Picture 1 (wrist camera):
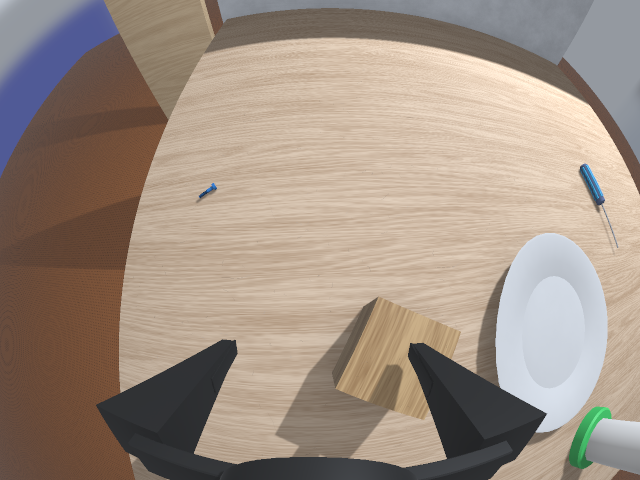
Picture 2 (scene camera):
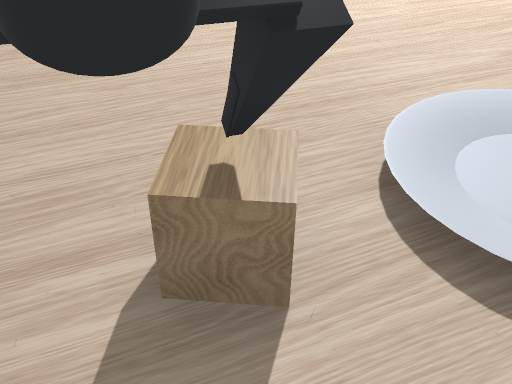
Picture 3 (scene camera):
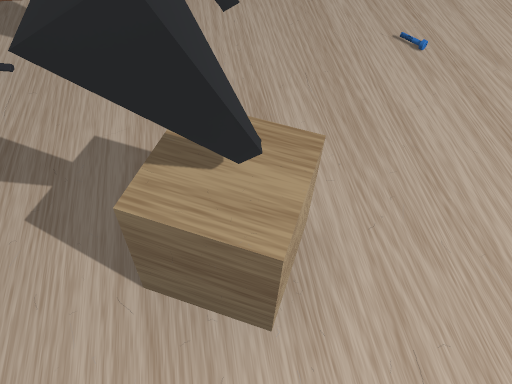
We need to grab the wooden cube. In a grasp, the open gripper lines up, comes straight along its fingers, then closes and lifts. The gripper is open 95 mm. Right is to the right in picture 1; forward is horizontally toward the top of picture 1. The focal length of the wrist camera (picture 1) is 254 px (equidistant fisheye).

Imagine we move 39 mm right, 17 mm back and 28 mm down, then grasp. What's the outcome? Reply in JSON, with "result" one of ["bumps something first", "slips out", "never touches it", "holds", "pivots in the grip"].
{"result": "holds"}

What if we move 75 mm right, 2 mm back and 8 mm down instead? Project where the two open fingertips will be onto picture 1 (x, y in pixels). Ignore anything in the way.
(371, 351) and (504, 336)
